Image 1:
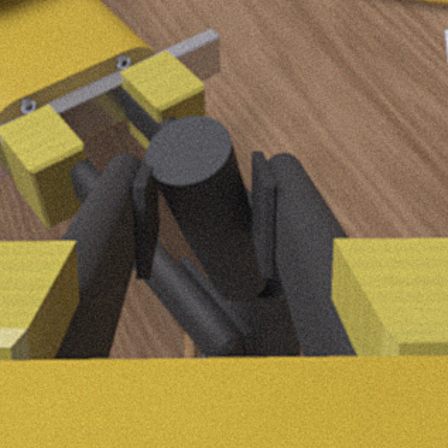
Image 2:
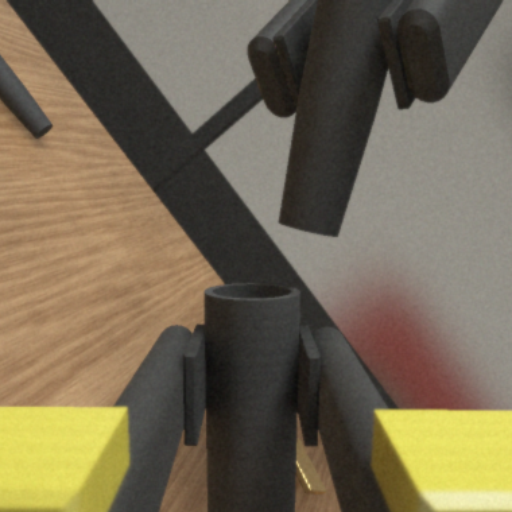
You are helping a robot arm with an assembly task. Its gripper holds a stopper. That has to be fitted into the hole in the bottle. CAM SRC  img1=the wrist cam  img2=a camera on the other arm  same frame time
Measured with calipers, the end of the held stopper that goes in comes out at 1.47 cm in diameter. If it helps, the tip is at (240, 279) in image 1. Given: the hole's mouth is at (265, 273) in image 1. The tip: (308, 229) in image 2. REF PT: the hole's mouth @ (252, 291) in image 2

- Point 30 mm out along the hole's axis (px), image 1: (263, 184)
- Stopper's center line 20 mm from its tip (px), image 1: (220, 228)
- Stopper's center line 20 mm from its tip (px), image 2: (333, 122)
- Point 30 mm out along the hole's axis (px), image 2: (252, 124)
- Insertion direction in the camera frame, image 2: [-0.01, 0.95, 0.30]
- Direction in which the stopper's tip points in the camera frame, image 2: [-0.22, 0.93, 0.29]
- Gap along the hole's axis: 0.0112 m
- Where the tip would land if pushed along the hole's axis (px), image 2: (306, 287)
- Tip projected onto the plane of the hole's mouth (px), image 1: (242, 308)
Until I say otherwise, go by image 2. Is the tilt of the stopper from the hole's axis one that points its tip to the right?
No
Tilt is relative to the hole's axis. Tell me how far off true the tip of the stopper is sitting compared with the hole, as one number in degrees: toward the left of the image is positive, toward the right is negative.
12.1°
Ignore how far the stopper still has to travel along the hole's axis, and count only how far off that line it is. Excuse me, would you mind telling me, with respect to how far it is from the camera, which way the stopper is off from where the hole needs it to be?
Too far from the camera
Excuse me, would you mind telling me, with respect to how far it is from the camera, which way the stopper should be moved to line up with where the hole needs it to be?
Nearer the camera
